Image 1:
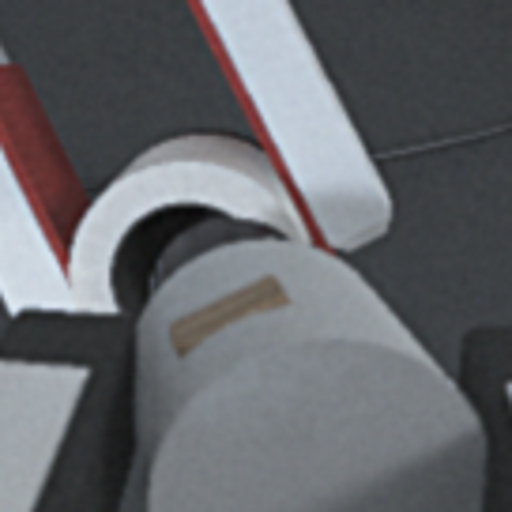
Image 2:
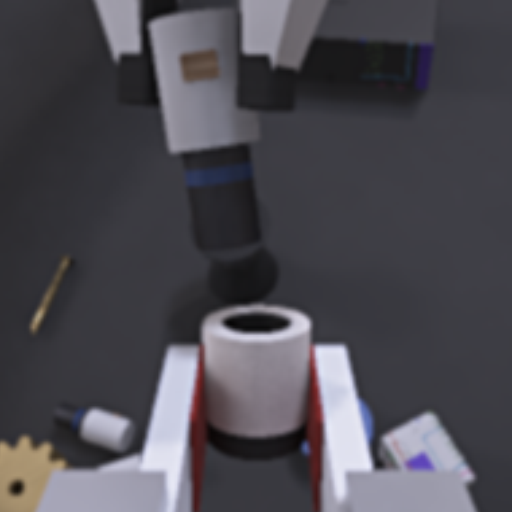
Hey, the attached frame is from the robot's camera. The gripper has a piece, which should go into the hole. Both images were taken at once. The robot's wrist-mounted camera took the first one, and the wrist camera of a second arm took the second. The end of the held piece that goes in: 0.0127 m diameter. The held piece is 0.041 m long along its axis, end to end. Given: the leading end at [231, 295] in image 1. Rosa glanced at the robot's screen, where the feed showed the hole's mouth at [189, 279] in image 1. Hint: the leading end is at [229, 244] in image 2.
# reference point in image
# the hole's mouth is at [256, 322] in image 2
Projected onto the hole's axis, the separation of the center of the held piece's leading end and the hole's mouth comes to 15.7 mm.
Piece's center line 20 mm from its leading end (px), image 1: [266, 373]
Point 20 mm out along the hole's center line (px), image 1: [165, 337]
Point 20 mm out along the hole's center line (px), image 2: [256, 222]
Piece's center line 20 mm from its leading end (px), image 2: [214, 138]
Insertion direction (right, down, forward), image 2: [0.00, 0.94, 0.33]
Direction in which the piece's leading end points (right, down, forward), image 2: [0.14, 0.96, 0.24]
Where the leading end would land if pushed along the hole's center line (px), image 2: [230, 322]
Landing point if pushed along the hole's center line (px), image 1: [242, 254]
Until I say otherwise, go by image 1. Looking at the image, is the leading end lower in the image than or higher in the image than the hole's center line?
Higher
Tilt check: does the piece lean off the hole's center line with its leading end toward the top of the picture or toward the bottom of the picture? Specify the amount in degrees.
Up, 1.2°
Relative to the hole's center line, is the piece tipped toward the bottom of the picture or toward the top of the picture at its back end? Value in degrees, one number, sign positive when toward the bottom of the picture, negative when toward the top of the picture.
1.2
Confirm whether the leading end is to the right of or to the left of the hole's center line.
Right
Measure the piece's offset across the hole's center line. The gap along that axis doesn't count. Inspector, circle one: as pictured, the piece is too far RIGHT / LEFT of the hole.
Right
